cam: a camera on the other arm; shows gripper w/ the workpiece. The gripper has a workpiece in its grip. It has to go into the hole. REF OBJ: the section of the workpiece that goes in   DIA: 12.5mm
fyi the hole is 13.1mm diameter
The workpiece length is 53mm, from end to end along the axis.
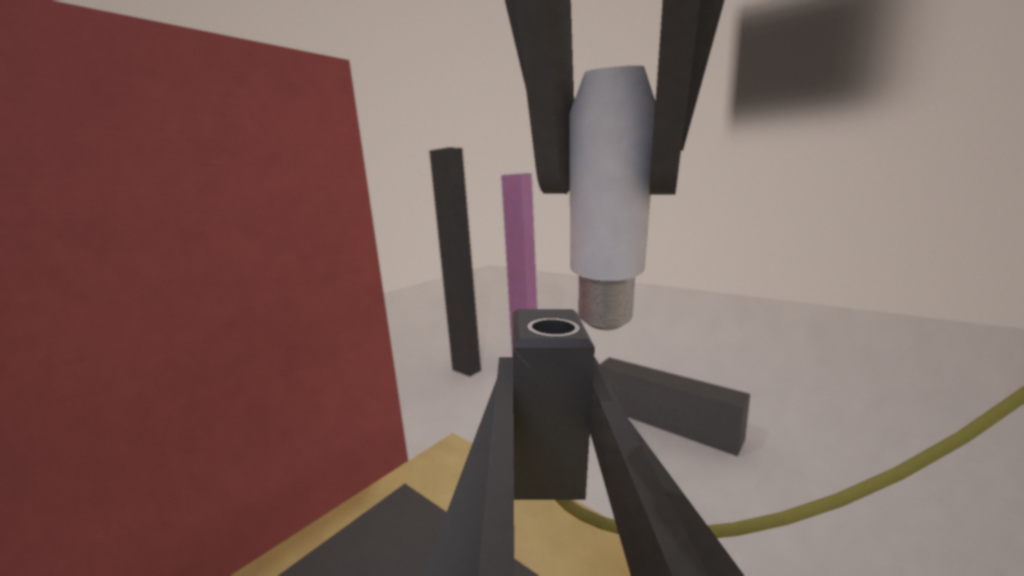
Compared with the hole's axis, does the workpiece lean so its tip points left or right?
right
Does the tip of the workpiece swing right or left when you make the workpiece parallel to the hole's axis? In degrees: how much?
2° left
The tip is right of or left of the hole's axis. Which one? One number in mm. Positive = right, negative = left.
+13.4
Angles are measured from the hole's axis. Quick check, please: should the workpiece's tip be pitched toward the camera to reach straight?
Yes
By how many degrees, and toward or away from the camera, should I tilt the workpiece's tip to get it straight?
10 degrees, toward the camera.
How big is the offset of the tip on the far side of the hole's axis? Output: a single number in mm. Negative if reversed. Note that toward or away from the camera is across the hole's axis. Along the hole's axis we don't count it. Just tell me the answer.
-21.0
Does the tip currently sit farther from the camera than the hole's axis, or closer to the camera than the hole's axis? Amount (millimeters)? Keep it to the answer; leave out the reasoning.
21.0 mm closer
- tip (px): (604, 321)
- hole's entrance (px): (553, 326)
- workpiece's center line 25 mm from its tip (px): (608, 217)
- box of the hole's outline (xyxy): [531, 319, 575, 334]
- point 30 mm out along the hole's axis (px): (556, 226)
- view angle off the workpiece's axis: 61°
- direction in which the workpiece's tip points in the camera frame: [0.07, 0.91, 0.42]
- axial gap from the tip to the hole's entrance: 9.8 mm
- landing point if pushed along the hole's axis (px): (602, 359)
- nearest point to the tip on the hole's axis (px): (554, 295)
